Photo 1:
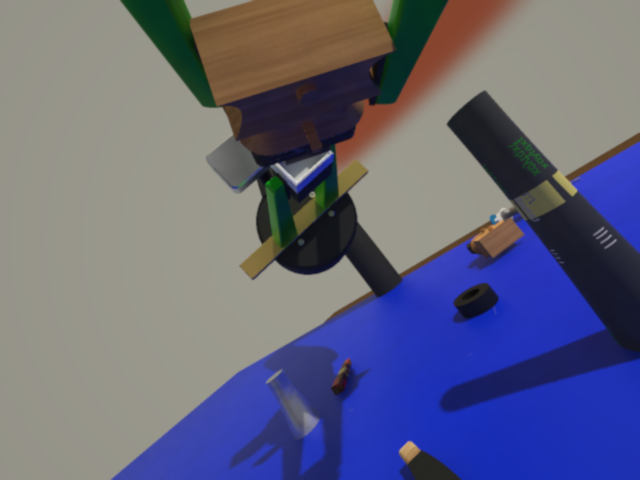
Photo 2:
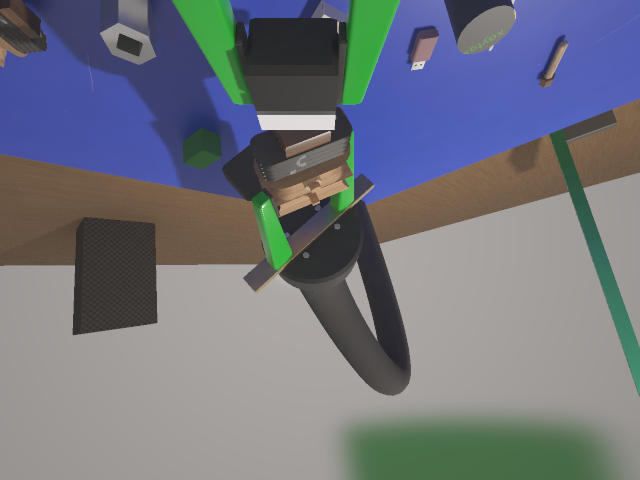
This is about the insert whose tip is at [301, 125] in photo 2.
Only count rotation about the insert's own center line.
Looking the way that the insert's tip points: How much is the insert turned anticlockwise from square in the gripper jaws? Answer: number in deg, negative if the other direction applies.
19
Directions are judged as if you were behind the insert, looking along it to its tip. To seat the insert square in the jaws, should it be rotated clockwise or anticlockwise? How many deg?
19° clockwise
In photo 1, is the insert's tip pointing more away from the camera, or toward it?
away
